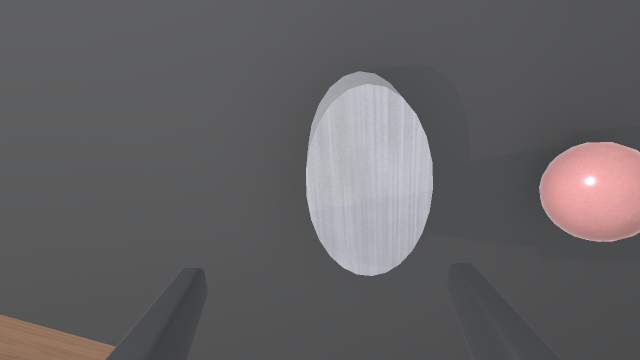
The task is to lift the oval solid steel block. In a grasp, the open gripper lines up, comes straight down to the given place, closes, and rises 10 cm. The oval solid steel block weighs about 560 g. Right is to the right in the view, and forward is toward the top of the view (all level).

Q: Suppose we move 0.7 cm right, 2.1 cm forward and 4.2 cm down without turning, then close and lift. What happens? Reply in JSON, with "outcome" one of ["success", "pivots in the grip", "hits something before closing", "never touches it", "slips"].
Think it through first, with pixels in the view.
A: Open fingertips: [246, 171] and [441, 166]
Their height above the table: 1.0 cm
Way in: clear.
The fingers overlap it by 1.5 cm from their tips.
Width at the pads: 4.6 cm
Once gripped, the pads press on it head-on.
Weight: about 560 g
Center of mass: [365, 177], 0.2 cm horizontally from the middle of where it's gripped
The pads can hold that.
Answer: {"outcome": "success"}

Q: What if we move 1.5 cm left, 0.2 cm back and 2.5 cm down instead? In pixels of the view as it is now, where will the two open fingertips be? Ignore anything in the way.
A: [185, 242] and [387, 237]

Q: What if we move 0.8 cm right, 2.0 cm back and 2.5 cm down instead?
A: [248, 278] and [440, 274]

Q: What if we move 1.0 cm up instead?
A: [197, 301] and [458, 297]

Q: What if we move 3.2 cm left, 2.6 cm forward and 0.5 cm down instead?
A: [94, 204] and [350, 198]
